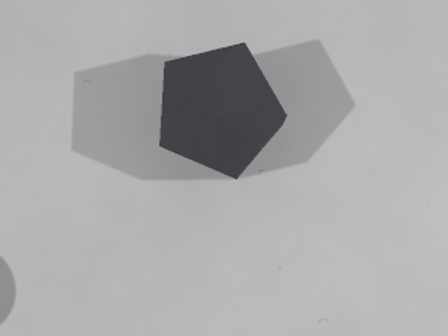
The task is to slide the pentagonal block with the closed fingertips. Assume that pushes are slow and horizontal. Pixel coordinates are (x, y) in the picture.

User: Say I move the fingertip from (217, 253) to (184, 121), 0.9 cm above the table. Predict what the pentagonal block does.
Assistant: It slides, and turns clockwise by about 35° (seen from above).
